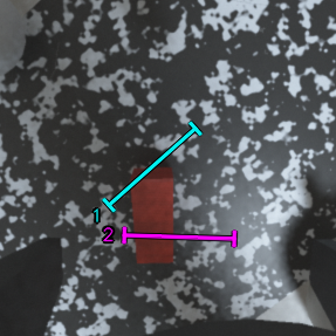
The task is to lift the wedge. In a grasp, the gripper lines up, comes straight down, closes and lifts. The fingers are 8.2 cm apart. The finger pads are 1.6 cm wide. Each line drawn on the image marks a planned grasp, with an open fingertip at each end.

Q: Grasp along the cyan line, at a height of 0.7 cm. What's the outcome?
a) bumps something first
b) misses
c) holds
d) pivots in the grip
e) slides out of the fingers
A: e
